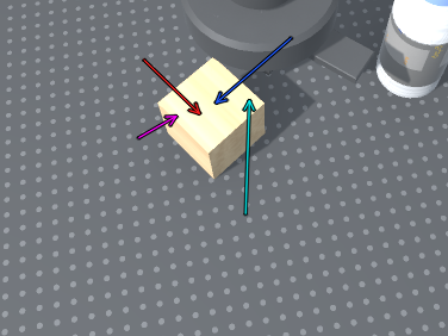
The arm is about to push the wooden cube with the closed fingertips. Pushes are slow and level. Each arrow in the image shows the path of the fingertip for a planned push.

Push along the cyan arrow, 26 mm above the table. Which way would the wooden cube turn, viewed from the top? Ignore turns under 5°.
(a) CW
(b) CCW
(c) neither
b
